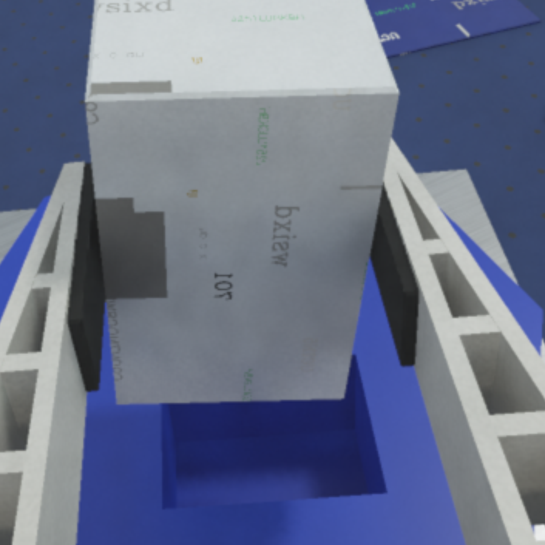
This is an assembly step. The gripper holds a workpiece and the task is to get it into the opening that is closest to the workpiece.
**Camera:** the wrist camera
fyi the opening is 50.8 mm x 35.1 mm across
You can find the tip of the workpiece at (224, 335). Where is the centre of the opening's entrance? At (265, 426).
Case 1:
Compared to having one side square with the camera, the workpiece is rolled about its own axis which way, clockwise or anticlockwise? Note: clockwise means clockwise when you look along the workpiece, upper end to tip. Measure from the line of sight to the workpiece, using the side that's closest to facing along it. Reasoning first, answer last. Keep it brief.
Across its tip, its midline runs from (122, 338) to (326, 333)
Square to the camera, that would run from (123, 329) to (328, 342)
So it's rolled about 6° anticlockwise
Answer: Anticlockwise
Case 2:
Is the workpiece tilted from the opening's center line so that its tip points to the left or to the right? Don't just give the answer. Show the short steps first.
Tip at (224, 335)
50 mm back along its center line: (229, 181)
If it were straight, that would be at (204, 175)
The difference has a component of 23.9 px to the right
At about 5.18 px/mm, that's 23.9 / 5.18 = 4.6 mm
Its upper end leans asin(4.6 / 50) = 5° that way, so its tip points to the left
Answer: Left
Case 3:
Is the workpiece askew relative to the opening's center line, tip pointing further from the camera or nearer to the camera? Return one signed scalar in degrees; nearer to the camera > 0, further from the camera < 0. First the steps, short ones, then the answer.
If it were straight, the workpiece would be seen about 36° from end-on
It's seen about 34° from end-on
Its upper end leans 36 - 34 = 2° nearer to the camera, so its tip points further from the camera
Answer: -2
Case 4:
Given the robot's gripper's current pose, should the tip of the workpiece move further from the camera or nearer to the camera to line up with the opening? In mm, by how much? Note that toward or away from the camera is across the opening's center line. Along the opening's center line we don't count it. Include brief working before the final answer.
Tip at (224, 335), opening at (265, 426)
Gap along the axis ≈ 31.6 mm
Pushed straight in, it lands at (234, 415)
Its miss has a component of 13.8 px further from the camera
Scale that way ≈ 3.92 px/mm
Offset = 13.8 / 3.92 = 3.5 mm
Answer: Nearer, 3.5 mm
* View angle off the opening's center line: 30°
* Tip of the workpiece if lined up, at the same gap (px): (258, 346)
